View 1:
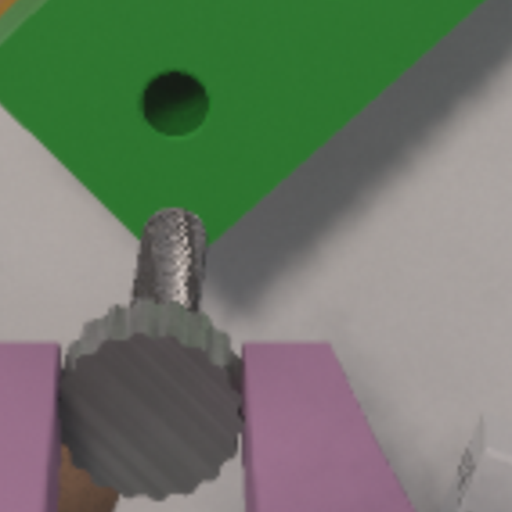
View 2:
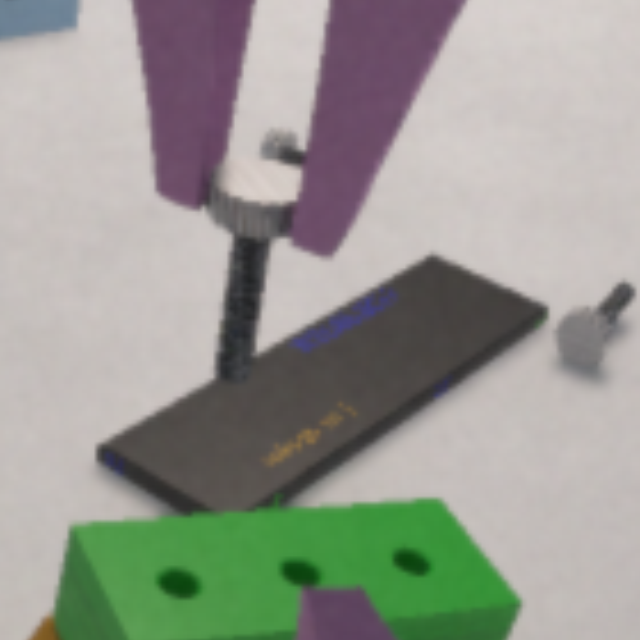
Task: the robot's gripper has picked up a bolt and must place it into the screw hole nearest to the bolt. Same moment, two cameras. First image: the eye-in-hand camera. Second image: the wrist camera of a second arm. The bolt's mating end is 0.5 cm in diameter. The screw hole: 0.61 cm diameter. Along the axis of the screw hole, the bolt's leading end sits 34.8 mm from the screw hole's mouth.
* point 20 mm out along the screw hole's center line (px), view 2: (209, 466)
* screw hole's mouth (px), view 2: (179, 582)
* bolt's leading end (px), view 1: (174, 236)
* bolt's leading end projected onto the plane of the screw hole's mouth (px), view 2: (178, 586)
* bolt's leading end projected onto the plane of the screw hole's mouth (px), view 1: (176, 113)
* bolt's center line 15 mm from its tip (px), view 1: (161, 326)
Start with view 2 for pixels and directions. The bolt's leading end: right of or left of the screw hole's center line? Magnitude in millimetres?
0 mm
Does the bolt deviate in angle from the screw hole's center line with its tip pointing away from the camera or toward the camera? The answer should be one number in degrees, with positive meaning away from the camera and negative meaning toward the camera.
5
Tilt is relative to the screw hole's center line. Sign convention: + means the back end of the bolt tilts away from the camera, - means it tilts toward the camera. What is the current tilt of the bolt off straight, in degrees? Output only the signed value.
-5
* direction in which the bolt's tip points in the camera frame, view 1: [0.07, -0.35, 0.94]
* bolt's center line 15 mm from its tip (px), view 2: (247, 272)
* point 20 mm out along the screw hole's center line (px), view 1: (174, 169)
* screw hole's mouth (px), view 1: (175, 105)
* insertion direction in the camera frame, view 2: [-0.16, 0.84, 0.53]
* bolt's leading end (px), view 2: (231, 374)
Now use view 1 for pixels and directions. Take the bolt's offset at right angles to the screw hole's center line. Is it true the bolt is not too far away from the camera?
No
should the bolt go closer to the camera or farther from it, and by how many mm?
closer to the camera, 1 mm
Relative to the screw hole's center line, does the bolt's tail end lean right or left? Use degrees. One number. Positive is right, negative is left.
-3
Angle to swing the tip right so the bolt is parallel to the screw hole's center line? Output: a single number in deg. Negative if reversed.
-3
